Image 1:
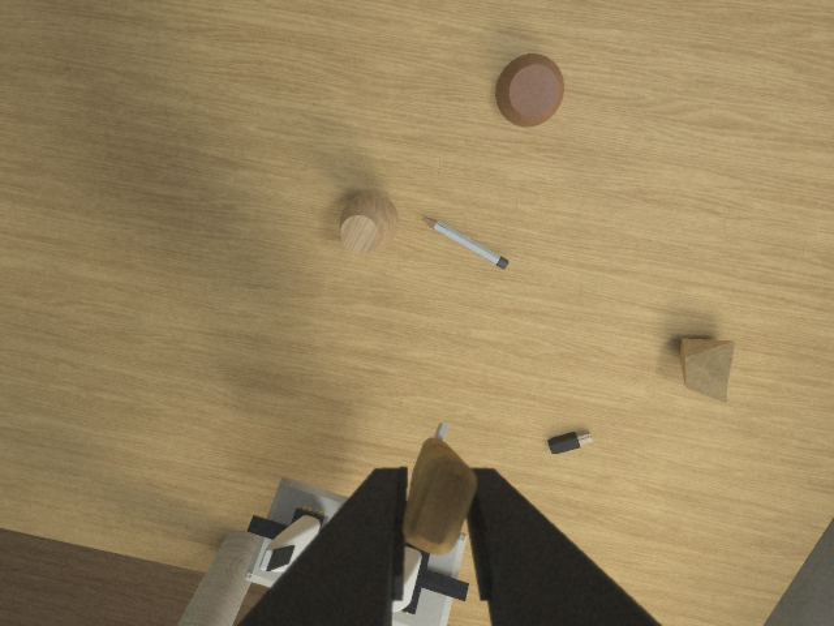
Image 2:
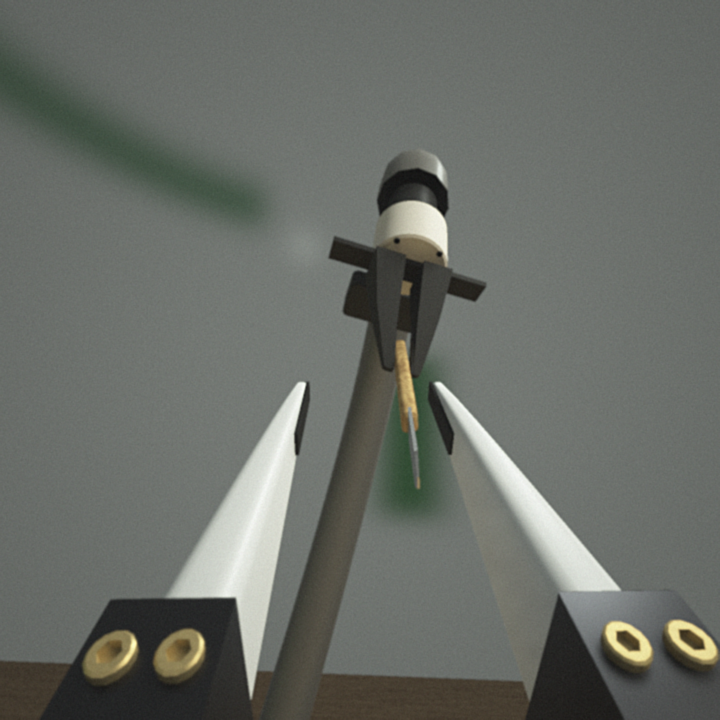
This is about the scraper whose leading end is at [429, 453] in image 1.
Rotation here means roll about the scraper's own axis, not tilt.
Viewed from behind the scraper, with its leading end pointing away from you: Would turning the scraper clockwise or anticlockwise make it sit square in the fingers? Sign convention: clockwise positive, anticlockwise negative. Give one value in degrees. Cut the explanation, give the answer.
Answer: -22
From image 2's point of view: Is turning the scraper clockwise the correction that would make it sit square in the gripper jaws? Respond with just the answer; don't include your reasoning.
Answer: Yes
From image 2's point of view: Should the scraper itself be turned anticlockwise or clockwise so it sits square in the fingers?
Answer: Clockwise
